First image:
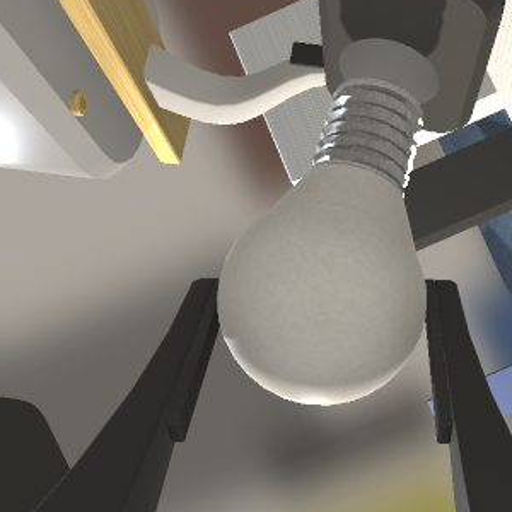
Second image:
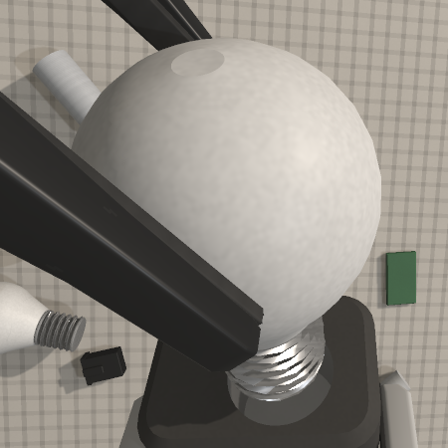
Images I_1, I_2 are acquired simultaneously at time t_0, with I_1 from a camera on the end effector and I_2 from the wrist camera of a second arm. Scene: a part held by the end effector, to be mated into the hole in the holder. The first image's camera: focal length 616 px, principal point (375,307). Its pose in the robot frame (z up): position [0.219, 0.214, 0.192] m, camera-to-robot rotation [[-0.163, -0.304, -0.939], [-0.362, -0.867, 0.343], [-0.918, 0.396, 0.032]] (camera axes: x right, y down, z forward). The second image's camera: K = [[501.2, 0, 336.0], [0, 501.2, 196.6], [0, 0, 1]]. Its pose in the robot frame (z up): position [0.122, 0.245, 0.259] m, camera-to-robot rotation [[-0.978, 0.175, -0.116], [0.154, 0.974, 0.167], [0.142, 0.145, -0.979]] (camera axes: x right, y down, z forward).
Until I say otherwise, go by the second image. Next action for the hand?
It's lined up and straight, so guide it straight in.

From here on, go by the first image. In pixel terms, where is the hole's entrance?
(388,75)

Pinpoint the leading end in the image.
(379,105)

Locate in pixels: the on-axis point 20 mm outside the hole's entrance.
(360,172)

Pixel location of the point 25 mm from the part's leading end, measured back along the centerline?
(343,232)

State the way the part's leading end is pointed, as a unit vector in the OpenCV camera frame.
[0.25, -0.93, 0.26]

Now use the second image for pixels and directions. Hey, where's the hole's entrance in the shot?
(280,371)

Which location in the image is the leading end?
(275,353)

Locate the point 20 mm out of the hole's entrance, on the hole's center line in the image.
(264,308)

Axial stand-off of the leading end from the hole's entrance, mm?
6.6 mm

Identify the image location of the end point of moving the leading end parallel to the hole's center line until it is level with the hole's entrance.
(280,371)

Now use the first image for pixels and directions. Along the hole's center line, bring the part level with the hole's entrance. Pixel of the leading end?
(388,74)
